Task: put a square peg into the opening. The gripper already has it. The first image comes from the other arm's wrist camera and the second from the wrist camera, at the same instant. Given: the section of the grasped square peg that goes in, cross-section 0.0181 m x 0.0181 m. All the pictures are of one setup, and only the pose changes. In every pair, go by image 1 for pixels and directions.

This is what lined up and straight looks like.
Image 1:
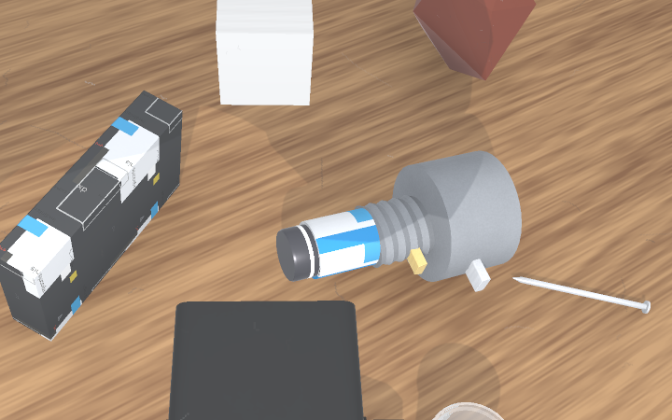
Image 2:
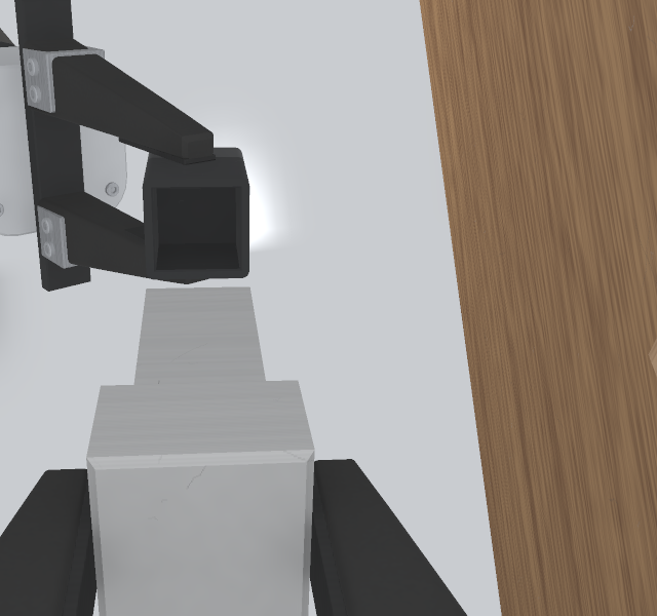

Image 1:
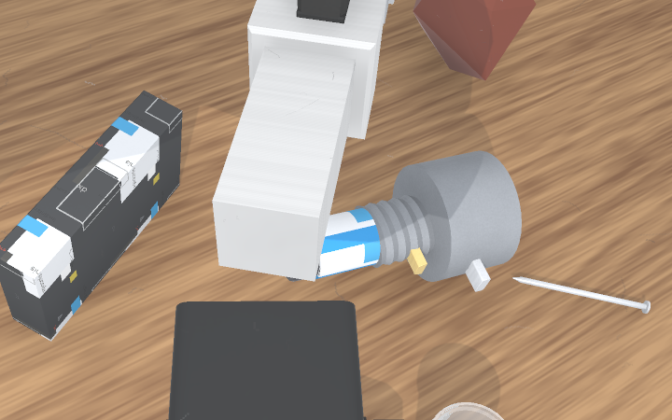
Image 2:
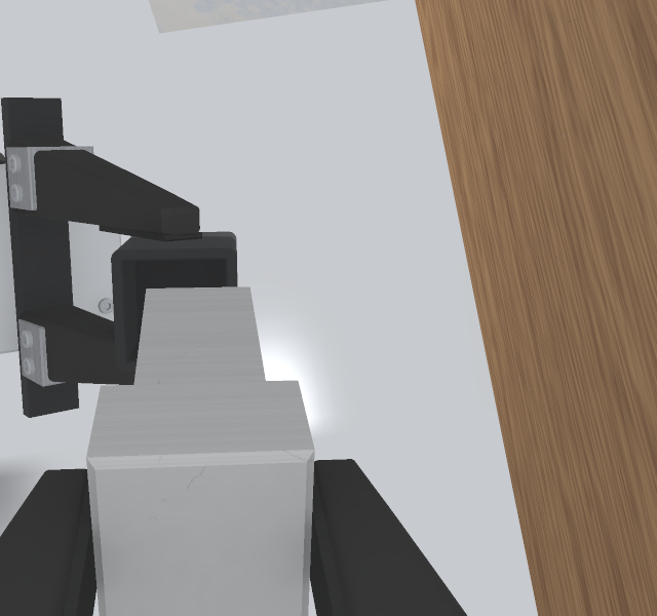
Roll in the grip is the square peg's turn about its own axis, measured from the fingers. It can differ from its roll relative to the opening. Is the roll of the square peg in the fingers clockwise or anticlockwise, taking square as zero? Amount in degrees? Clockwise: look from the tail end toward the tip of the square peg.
0°
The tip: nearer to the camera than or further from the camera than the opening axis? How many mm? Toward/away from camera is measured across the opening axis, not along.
Further, 5.7 mm
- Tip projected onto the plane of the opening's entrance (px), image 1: (266, 361)

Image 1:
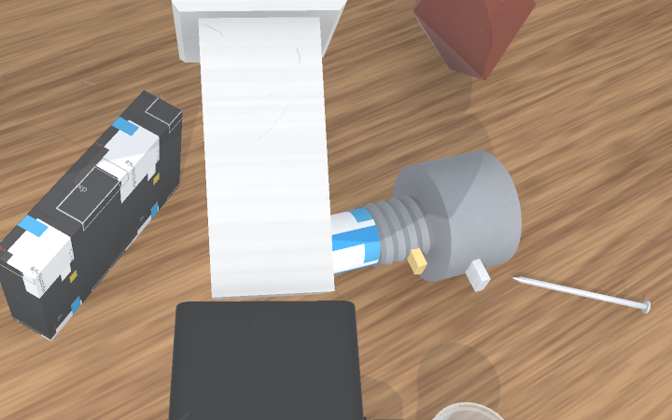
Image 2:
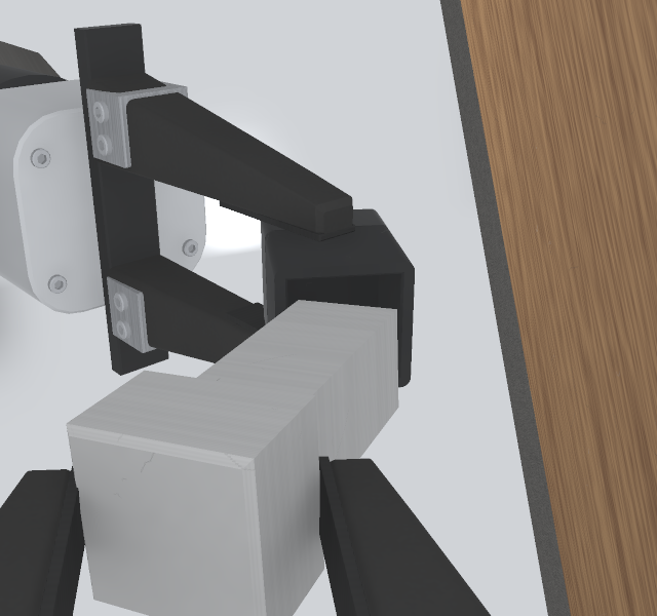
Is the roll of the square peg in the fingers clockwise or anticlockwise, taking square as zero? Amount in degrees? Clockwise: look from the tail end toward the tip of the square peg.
Anticlockwise, 5°
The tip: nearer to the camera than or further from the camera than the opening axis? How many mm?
Nearer, 0.7 mm
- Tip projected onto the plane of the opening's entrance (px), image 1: (270, 342)

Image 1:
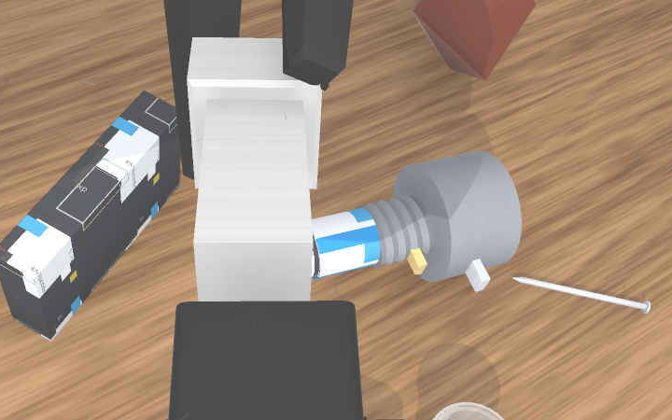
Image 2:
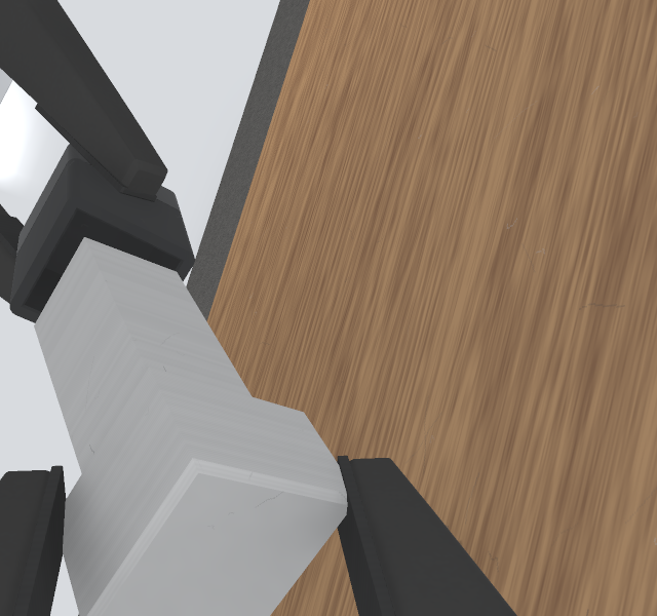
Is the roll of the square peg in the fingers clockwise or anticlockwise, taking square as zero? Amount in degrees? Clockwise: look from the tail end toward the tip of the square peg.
Clockwise, 33°
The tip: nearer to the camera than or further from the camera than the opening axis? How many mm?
Nearer, 0.7 mm
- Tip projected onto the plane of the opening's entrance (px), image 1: (253, 342)
